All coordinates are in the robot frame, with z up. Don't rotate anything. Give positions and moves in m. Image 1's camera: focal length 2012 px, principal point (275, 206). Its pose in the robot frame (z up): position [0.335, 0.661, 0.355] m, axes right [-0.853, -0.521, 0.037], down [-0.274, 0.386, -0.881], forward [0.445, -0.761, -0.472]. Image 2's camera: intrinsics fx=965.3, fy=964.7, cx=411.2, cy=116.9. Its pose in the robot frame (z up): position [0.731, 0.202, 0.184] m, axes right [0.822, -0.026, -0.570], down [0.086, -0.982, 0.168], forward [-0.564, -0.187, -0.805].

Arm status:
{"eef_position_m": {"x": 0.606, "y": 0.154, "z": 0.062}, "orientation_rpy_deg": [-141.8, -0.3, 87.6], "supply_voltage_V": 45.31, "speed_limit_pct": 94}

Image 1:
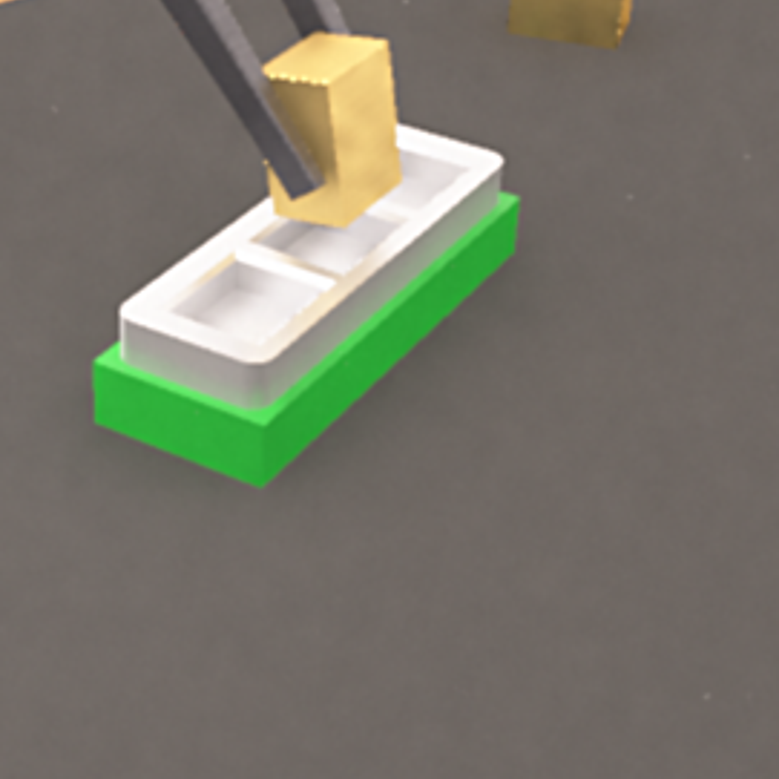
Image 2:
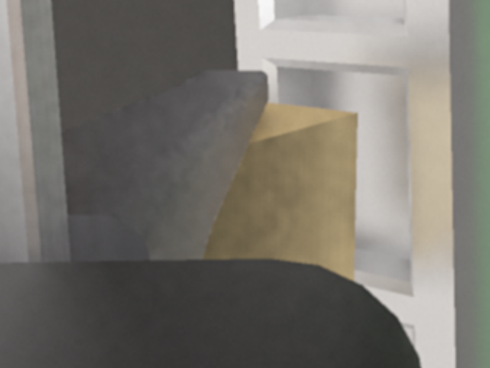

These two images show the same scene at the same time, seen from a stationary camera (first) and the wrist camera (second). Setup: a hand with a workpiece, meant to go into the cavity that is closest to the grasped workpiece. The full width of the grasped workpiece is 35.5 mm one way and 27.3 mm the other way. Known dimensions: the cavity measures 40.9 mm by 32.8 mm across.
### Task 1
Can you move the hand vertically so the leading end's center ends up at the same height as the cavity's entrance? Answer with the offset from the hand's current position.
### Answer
{"x": 0.000, "y": 0.000, "z": -0.011}
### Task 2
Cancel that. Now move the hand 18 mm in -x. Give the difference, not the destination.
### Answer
{"x": -0.018, "y": 0.000, "z": 0.000}
